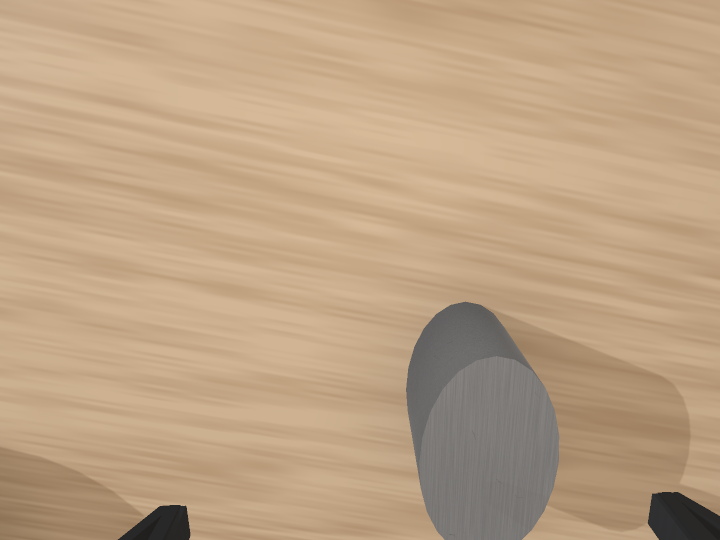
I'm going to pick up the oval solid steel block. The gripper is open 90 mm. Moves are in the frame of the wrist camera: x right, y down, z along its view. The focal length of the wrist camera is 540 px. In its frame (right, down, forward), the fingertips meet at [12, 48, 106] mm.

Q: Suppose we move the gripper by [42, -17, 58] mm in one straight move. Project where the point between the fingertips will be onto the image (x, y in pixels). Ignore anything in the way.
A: [536, 371]

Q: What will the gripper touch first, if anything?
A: Nothing

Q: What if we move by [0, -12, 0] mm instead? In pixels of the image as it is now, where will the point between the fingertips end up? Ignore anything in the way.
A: [418, 455]

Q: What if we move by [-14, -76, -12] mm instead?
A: [346, 109]
